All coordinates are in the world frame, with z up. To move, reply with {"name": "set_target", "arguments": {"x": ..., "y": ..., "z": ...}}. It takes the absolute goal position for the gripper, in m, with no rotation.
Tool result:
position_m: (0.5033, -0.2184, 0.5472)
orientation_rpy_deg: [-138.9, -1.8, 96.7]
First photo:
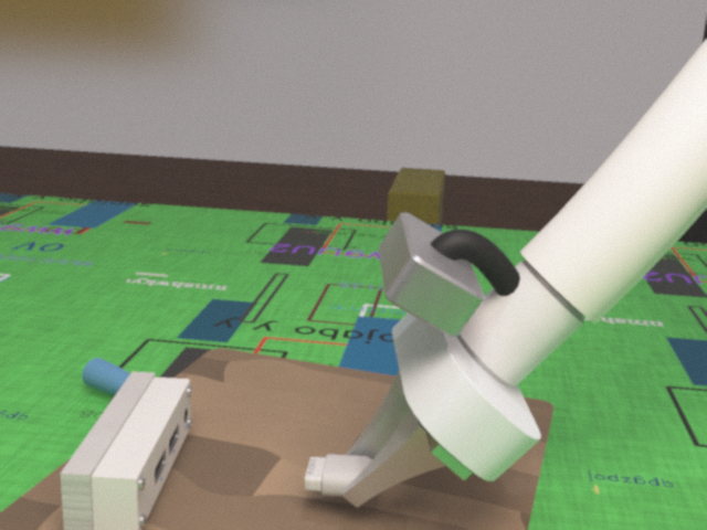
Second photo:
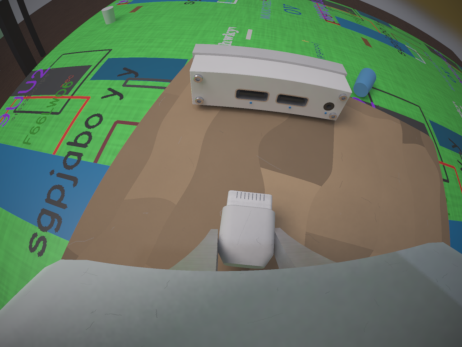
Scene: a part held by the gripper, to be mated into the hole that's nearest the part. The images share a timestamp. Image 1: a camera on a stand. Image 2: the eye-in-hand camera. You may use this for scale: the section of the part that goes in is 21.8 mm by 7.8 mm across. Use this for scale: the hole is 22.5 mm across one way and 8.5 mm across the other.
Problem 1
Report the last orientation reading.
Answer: [-138.9, -1.8, 96.7]

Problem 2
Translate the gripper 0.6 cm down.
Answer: {"name": "set_target", "arguments": {"x": 0.5033, "y": -0.2184, "z": 0.5412}}
